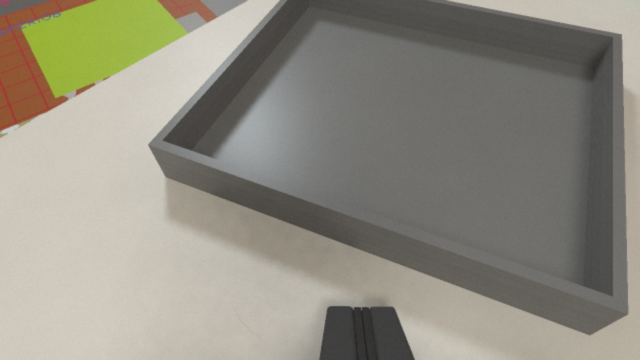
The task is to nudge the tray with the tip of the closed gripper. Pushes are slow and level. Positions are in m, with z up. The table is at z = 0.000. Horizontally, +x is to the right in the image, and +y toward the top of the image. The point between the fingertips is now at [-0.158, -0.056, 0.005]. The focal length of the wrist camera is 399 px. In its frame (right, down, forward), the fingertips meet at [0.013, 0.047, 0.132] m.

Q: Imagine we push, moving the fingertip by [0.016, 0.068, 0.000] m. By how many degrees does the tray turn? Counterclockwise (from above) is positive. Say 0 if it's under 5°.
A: 0
